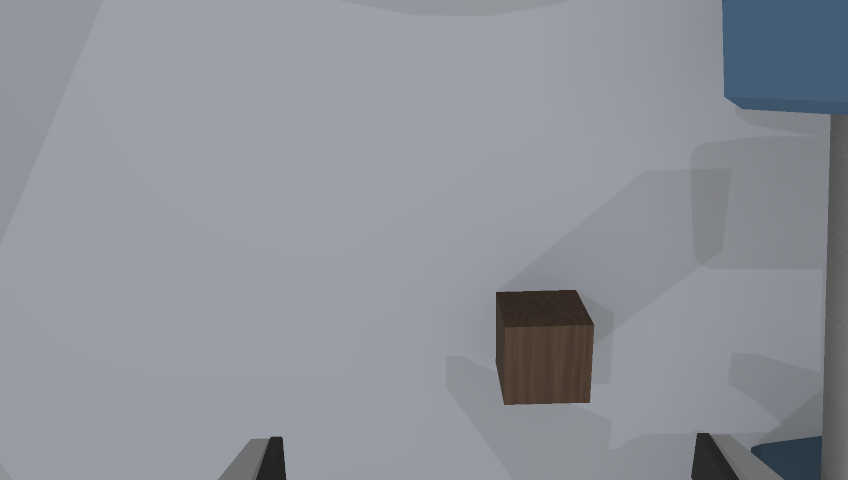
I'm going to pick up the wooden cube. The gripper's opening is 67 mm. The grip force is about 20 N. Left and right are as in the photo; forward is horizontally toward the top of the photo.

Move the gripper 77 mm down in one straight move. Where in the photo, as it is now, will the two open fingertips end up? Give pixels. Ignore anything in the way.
(337, 279) and (588, 276)

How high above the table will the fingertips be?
-6 mm

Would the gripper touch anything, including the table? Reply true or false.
true
